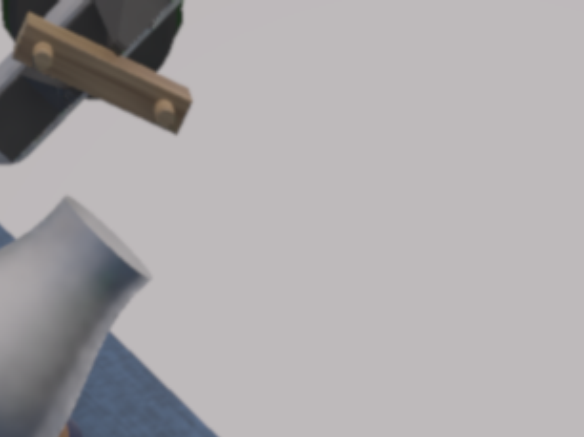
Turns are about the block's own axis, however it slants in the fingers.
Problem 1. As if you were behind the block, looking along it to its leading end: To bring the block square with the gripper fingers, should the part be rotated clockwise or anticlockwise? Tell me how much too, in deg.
19° anticlockwise
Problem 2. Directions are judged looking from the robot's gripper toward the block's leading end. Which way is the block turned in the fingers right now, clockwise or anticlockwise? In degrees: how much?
19° clockwise
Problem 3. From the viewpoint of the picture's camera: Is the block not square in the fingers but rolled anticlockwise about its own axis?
yes
